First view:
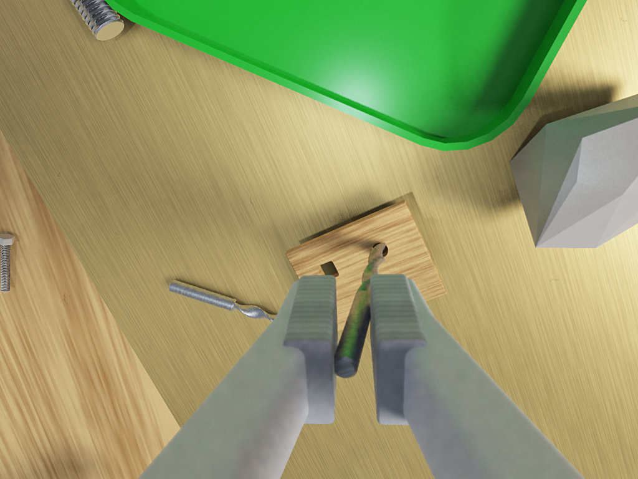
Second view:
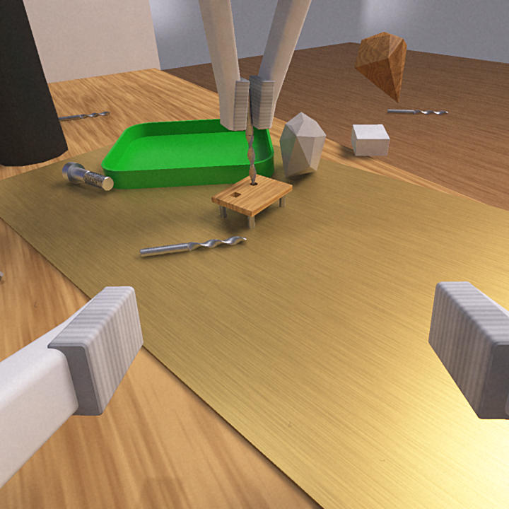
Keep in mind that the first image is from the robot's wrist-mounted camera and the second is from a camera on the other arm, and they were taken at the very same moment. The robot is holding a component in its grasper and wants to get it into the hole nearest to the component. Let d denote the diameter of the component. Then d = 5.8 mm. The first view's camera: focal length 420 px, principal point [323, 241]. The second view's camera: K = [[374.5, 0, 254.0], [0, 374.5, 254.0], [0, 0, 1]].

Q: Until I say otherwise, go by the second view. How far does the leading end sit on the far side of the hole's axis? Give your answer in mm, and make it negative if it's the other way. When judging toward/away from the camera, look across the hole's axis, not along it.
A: 0.8
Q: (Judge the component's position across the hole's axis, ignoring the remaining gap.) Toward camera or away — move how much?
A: 0.8 mm toward the camera.
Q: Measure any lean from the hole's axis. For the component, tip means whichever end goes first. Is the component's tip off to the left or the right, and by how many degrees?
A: The right, 2°
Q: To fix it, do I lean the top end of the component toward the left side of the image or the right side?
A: Right side
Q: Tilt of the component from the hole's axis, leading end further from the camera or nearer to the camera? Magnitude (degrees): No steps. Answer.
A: further, 2°
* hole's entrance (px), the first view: [379, 250]
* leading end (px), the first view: [379, 248]
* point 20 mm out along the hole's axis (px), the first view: [376, 272]
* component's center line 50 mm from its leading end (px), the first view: [358, 319]
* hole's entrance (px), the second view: [253, 184]
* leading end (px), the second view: [253, 183]
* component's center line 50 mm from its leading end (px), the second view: [248, 118]
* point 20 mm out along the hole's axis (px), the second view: [252, 159]
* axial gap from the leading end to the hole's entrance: 0.3 mm
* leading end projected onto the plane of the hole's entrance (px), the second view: [253, 183]
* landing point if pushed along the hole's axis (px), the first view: [379, 247]
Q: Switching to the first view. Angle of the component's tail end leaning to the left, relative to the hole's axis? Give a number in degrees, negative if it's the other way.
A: 2
